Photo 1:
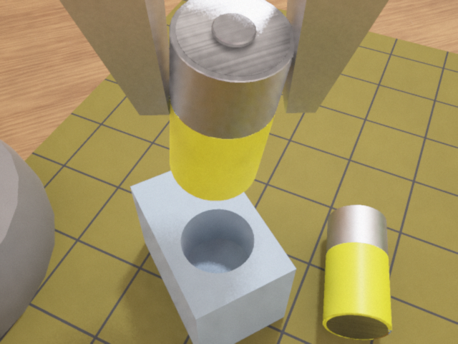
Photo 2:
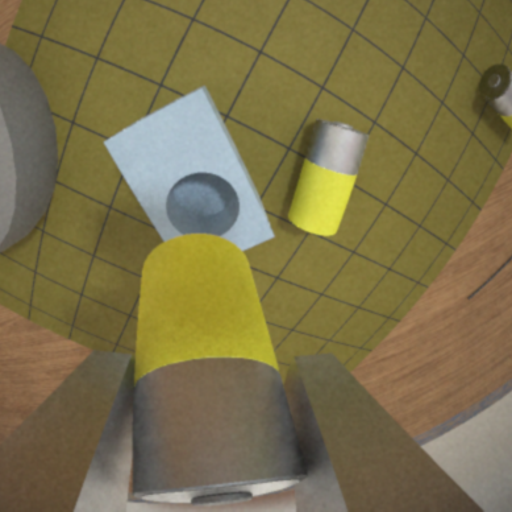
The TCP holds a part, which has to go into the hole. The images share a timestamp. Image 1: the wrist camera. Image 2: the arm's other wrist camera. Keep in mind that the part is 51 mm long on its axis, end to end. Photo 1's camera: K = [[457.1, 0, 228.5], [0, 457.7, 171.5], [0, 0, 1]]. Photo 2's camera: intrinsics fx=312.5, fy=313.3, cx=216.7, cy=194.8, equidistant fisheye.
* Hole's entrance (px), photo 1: (217, 239)
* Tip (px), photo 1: (213, 162)
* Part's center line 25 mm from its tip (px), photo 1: (221, 109)
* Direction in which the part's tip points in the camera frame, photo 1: [-0.11, 0.51, 0.85]
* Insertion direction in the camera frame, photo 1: [-0.01, 0.63, 0.78]
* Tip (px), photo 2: (196, 275)
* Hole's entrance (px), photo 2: (202, 207)
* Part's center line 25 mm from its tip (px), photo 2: (205, 365)
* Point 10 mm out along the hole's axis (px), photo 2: (201, 219)
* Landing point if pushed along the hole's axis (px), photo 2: (201, 205)
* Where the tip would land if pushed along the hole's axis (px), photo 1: (216, 237)

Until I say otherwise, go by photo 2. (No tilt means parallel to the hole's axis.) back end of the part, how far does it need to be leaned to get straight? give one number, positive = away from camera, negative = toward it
-7.9°

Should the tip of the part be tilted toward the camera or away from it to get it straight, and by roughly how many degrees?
Away from the camera, 7.9°

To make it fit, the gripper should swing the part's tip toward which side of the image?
Right

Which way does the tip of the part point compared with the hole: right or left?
Left

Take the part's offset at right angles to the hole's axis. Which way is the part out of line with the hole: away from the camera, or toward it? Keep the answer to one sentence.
It is out of line toward the camera.

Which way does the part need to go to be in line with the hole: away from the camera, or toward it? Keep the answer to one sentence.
It needs to go away from the camera.
